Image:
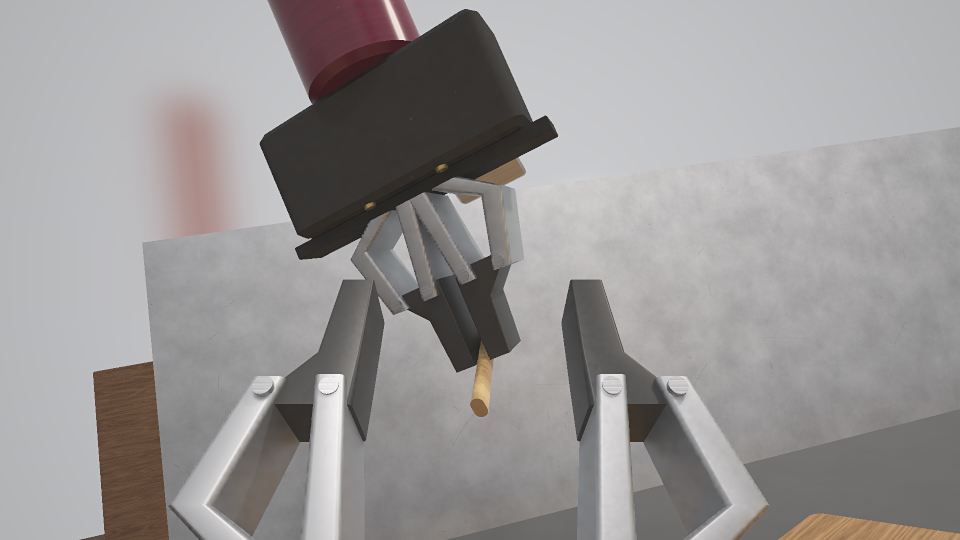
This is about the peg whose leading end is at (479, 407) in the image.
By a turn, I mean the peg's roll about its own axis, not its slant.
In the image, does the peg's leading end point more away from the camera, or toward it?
Toward
